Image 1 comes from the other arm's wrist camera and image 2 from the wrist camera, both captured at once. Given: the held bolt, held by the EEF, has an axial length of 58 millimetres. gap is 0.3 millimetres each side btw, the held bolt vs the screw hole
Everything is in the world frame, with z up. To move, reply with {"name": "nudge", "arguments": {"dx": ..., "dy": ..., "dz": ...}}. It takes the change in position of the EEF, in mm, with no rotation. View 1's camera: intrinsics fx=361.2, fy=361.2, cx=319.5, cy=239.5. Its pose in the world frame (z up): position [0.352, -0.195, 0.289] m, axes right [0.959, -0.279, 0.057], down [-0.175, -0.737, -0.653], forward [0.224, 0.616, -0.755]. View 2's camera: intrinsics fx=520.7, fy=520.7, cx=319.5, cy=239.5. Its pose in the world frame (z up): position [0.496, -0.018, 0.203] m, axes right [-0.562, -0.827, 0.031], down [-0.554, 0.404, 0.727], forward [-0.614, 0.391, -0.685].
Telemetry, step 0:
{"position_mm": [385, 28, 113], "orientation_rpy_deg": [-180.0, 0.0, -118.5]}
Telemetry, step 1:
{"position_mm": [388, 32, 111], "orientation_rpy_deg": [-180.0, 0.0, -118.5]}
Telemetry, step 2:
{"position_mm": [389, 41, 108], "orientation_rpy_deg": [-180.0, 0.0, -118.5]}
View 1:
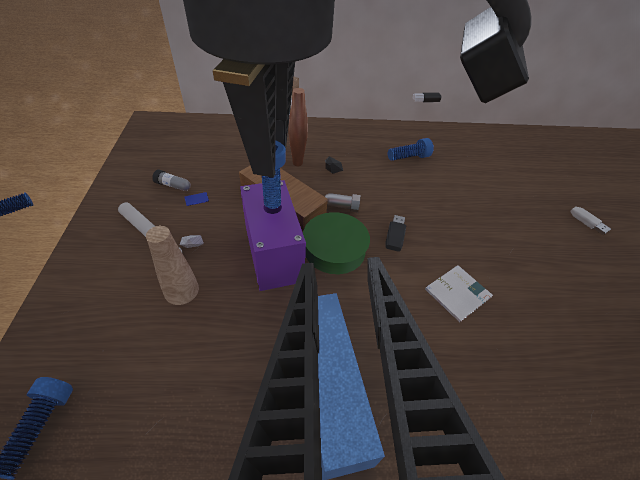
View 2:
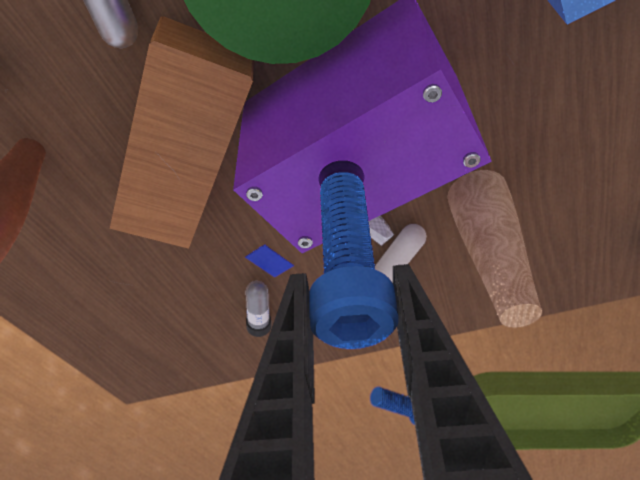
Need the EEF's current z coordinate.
108
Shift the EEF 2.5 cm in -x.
{"name": "nudge", "arguments": {"dx": -25, "dy": 0, "dz": 0}}
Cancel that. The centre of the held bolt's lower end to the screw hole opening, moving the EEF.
{"name": "nudge", "arguments": {"dx": 0, "dy": 0, "dz": -5}}
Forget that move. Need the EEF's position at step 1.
[388, 32, 111]
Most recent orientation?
[-180.0, 0.0, -118.5]
